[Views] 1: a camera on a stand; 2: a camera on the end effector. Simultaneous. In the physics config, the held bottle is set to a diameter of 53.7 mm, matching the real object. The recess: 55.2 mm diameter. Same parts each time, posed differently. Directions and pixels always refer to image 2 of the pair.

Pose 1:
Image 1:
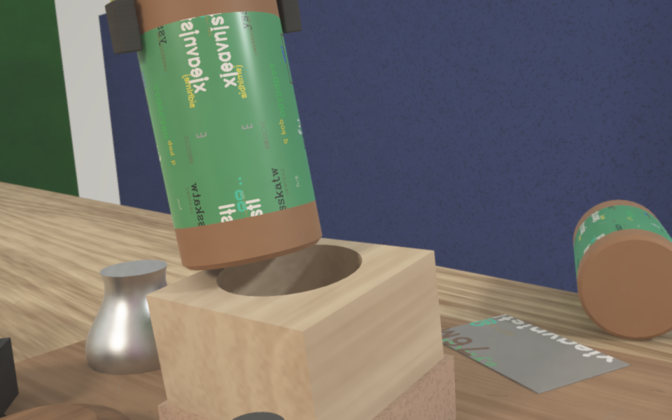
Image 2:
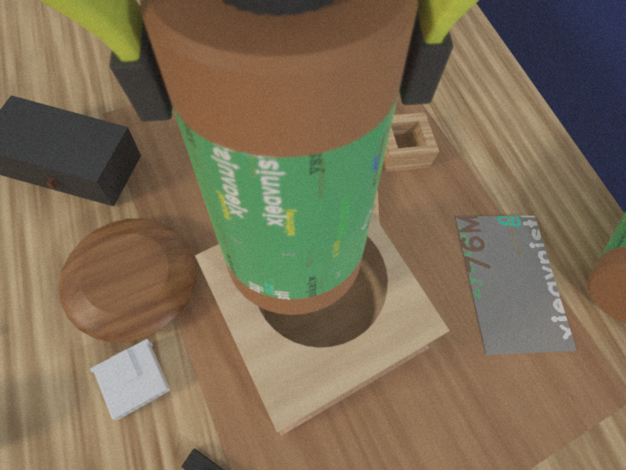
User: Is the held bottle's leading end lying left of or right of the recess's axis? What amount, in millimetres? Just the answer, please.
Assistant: Left, 10.5 mm

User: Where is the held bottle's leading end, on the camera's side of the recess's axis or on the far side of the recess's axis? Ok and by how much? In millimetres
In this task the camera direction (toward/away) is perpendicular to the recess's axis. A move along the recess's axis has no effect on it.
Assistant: Far side, 8.7 mm

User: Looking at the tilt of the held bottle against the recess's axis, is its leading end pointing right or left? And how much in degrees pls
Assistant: Left, 0.4 degrees

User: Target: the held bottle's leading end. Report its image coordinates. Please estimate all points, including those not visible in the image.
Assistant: (294, 253)

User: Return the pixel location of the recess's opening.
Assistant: (320, 278)

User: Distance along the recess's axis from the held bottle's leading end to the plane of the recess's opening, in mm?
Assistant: 5.9 mm

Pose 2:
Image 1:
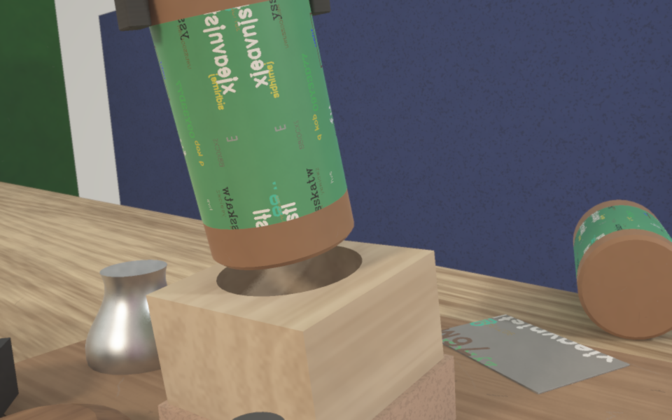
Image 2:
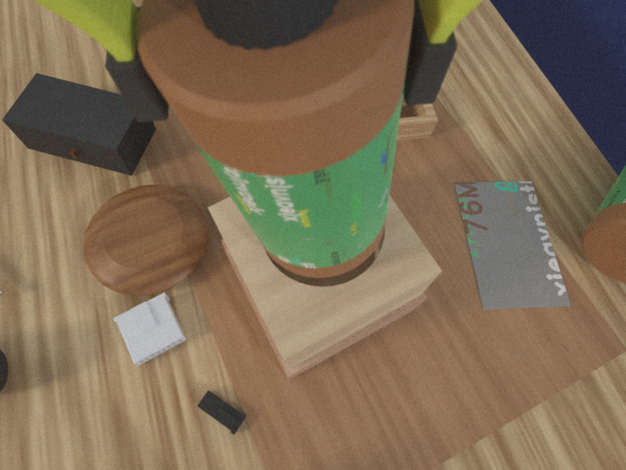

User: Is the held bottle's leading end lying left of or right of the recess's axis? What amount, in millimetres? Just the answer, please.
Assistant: Left, 0.7 mm

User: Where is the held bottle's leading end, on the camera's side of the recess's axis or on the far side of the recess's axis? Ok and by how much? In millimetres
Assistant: Camera's side, 0.3 mm

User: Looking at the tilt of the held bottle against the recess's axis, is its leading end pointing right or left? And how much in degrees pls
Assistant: Right, 5.1 degrees

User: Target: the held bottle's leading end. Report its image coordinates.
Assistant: (320, 217)

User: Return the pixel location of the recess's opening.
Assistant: (322, 226)

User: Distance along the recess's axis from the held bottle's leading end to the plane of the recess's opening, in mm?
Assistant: 10.6 mm

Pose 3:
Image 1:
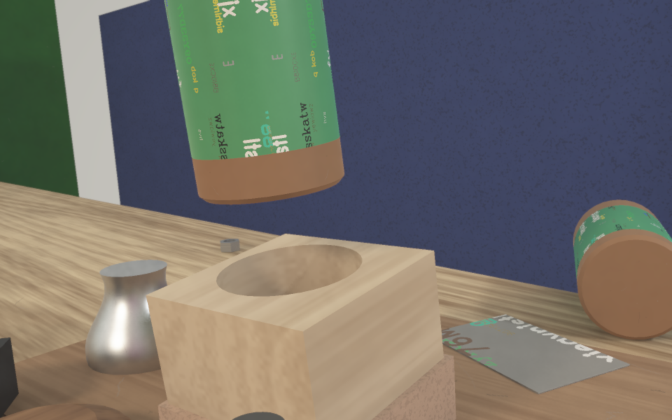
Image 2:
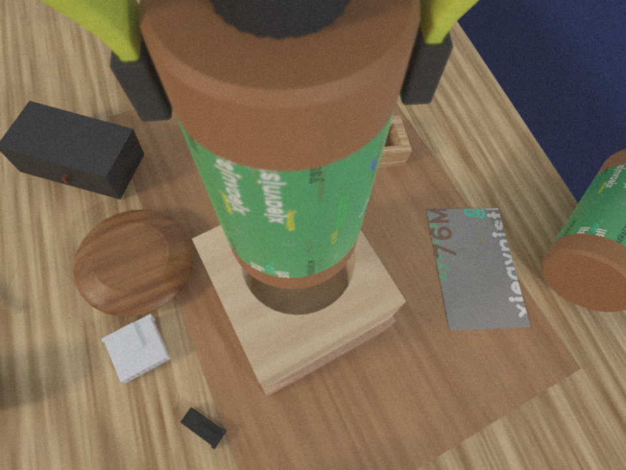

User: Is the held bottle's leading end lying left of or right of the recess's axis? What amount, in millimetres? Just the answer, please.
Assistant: Left, 1.0 mm

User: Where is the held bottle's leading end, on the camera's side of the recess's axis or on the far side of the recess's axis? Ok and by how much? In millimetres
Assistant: Far side, 2.5 mm

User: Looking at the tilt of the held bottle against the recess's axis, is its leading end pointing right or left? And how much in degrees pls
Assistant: Left, 0.9 degrees

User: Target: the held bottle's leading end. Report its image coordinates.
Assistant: (293, 228)

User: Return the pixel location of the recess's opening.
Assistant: (298, 257)

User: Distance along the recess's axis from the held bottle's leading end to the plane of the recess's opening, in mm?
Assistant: 30.7 mm

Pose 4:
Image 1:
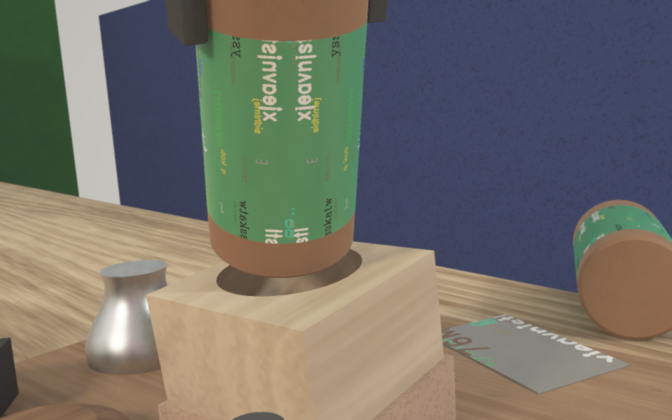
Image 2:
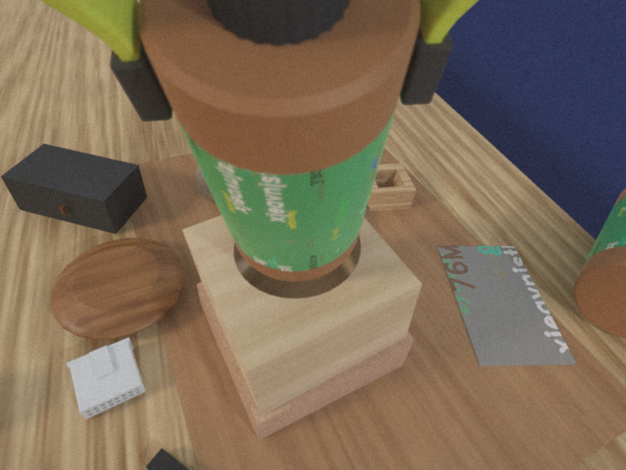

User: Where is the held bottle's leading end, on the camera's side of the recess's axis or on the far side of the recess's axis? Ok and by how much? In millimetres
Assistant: Far side, 3.5 mm

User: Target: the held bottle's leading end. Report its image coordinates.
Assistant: (295, 221)

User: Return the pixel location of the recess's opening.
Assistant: (297, 244)

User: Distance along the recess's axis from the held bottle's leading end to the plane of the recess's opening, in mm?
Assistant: 11.2 mm
